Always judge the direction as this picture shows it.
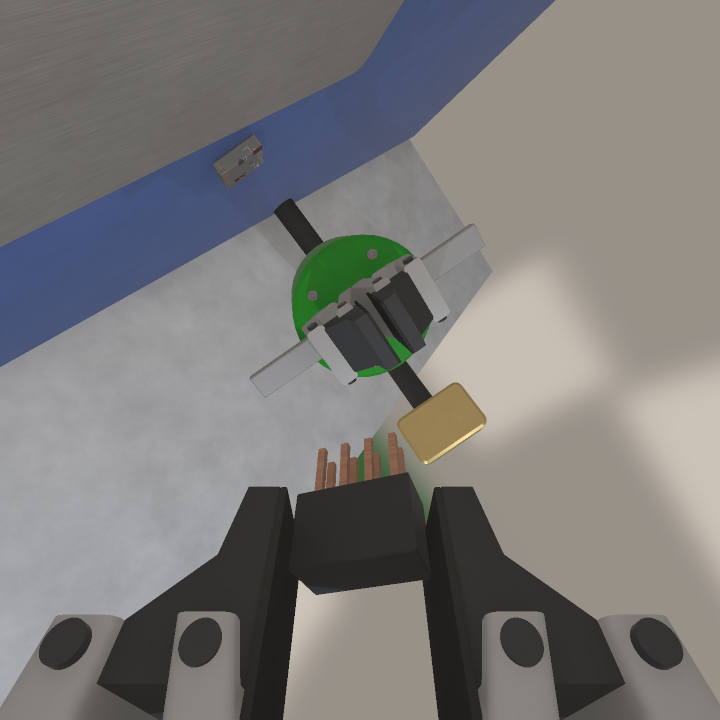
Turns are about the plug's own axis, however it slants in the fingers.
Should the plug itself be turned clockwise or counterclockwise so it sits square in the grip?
Clockwise
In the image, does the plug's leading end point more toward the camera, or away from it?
Away
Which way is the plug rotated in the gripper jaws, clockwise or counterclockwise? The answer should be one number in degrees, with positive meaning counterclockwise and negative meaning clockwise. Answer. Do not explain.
+19
